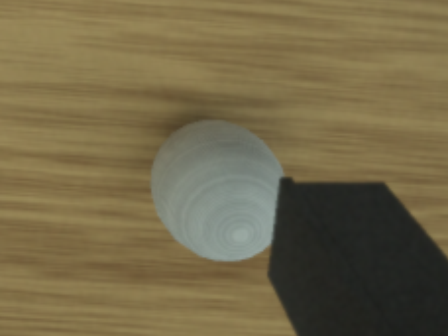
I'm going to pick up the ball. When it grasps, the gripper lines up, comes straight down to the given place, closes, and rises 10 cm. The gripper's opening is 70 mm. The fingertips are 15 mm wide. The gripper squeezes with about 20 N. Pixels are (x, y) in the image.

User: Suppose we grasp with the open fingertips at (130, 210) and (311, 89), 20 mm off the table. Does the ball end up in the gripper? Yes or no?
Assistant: Yes
